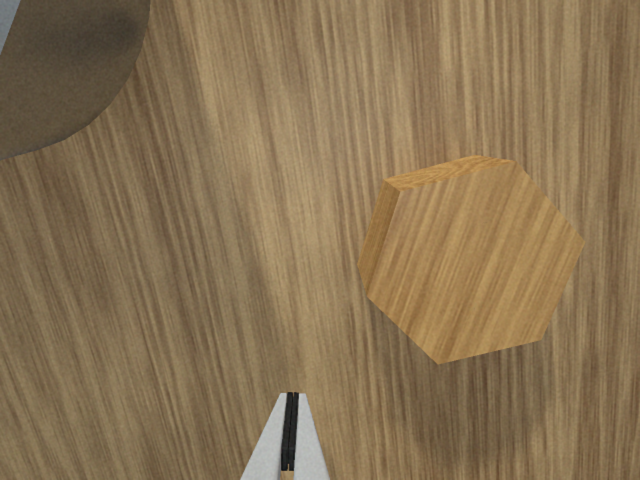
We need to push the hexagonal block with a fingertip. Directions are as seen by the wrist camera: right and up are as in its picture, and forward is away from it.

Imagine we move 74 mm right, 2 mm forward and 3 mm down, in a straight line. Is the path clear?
Yes.

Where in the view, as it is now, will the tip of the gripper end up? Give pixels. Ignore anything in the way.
(515, 410)

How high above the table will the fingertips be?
15 mm
